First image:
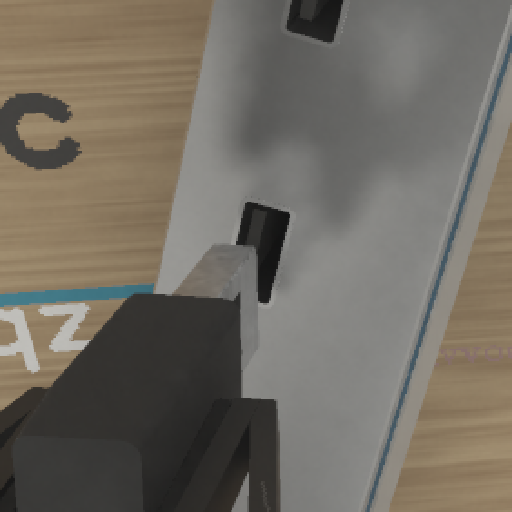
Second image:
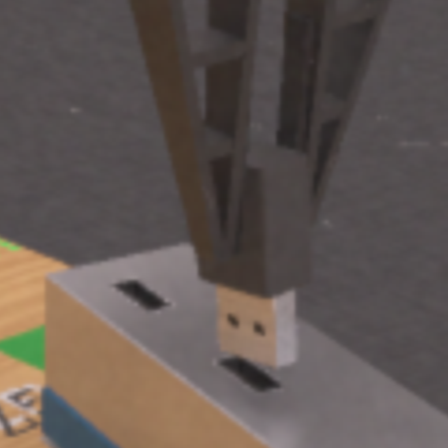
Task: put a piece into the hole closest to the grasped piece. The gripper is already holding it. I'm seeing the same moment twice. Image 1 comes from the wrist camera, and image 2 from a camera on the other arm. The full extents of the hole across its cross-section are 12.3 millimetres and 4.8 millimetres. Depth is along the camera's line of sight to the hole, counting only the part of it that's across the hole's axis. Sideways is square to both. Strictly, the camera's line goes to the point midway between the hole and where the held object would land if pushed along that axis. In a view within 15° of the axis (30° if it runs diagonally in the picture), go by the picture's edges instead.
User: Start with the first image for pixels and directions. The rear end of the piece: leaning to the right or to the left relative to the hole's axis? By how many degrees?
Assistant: 3° left

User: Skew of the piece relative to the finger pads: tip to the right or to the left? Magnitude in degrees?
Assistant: 0°

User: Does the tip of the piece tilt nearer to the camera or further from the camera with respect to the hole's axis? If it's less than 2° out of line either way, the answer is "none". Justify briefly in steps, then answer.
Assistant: If it were straight, the piece would be seen about 41° from end-on
It's seen about 37° from end-on
Its rear end leans 41 - 37 = 4° nearer to the camera, so its tip points further from the camera
Answer: Further

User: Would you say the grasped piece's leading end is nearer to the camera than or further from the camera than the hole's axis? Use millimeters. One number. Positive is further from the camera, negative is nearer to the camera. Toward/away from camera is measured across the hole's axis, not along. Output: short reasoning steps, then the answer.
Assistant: The first image: tip at (236,295), hole at (257,253)
The second image: tip at (257,355), hole at (249,373)
Let g be the gap along the axis, d the offset away from the first image's camera, and s the offset to the right in the first image
s ≈ 0.4 mm
In the first image it looks 4.6 mm out along the axis: 0.64 g + 0.77 d = 4.6
In the second image it looks 2.8 mm out along the axis: 0.89 g - 0.42 d + 0.15 s = 2.8
Solving: g = 4.2 mm, d = 2.5 mm
Answer: 2.5

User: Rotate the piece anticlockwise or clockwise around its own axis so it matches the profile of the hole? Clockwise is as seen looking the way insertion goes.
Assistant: Clockwise

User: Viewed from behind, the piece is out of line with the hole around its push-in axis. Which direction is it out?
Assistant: Counterclockwise

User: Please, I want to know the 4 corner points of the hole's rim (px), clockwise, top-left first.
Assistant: (246,200), (291,212), (268,304), (224,293)

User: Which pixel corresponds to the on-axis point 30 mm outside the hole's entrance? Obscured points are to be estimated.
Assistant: (128,468)

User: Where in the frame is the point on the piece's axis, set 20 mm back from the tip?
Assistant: (148,419)

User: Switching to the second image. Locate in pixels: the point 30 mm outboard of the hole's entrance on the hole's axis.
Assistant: (257,189)

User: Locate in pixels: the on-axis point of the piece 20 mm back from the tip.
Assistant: (253,229)

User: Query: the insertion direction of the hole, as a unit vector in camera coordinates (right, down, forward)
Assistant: [-0.02, 0.90, 0.43]

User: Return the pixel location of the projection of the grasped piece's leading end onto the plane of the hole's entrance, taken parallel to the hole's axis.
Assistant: (256,380)

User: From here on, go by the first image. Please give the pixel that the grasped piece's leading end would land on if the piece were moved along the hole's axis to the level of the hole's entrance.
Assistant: (250,271)
